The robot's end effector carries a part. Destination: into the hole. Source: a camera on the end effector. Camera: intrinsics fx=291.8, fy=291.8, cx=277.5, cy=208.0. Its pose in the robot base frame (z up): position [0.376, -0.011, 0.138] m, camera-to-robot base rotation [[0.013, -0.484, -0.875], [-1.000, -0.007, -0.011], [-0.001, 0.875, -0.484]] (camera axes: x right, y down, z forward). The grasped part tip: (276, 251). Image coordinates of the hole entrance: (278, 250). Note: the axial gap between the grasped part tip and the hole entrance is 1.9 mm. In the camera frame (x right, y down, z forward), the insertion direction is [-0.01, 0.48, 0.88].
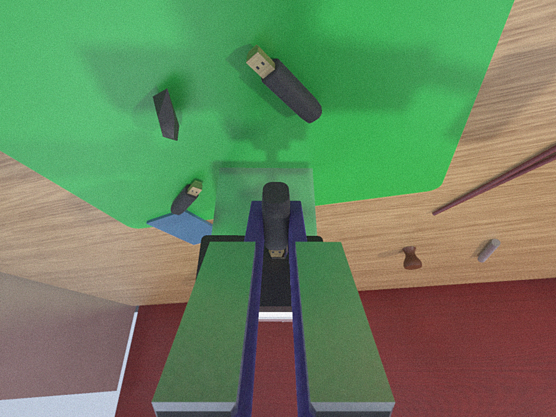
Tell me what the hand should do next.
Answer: Tilt the part's tail end 8 deg towards the camera, pivoting on its tip. Shift the part 1.3 mm right and 1.1 mm away from the camera. Then slide it straight in.
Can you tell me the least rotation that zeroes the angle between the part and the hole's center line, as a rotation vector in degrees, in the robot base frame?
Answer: [0, -8, -1]
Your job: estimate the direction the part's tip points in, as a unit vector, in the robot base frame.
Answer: [-0.99, -0.01, 0.13]
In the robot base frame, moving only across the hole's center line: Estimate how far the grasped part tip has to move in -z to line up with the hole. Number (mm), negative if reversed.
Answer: 1.1
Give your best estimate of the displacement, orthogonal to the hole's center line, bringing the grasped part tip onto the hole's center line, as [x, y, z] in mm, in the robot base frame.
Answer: [0.0, -1.3, -1.1]
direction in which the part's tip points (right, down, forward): [0.00, 0.60, 0.80]
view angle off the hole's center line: 21 deg
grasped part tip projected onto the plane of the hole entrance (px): (276, 252)
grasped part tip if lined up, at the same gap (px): (278, 249)
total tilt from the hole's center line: 8 deg
